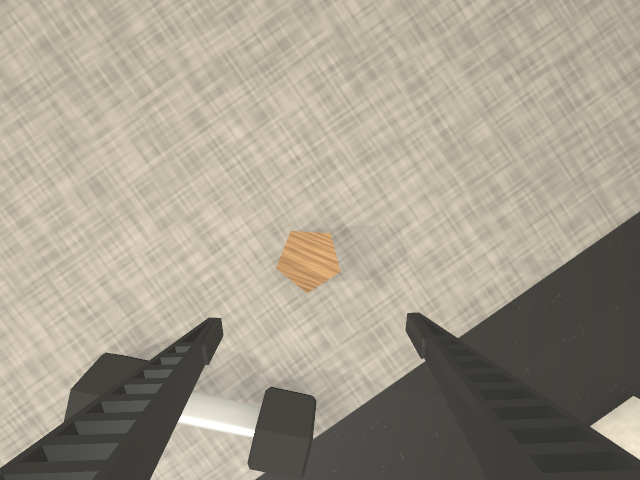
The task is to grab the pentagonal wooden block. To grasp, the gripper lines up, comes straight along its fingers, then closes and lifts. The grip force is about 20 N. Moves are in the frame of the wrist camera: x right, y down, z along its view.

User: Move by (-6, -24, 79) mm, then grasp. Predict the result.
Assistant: The fingers miss it, and close on air.

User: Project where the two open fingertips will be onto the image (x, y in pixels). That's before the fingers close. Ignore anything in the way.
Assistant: (251, 263) and (366, 261)

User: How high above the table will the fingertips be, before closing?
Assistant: 51 mm
